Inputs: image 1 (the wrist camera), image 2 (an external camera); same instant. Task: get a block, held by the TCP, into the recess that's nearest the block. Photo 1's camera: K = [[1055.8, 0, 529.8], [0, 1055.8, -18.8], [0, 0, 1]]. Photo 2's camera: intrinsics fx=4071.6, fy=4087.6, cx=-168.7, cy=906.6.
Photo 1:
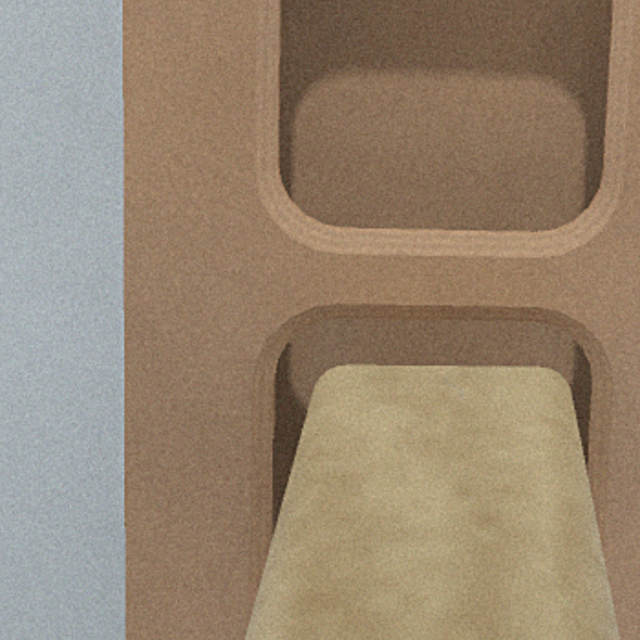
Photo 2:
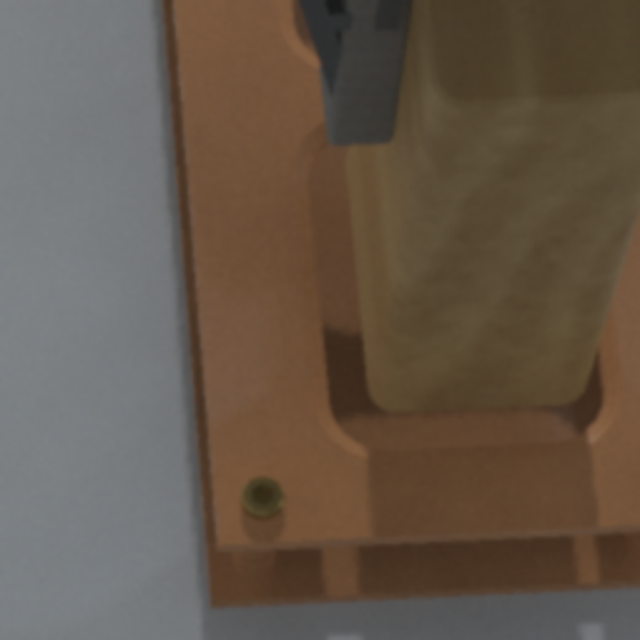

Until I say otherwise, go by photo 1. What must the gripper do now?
It's lined up and straight, so push it straight in.
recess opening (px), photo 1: [429, 524]
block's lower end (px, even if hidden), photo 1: [438, 534]
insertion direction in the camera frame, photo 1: [-0.06, -0.13, 0.99]
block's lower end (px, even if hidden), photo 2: [464, 273]
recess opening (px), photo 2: [455, 280]
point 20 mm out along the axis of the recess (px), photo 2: [475, 193]
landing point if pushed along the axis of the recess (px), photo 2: [463, 279]
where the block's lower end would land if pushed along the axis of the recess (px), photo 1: [438, 524]
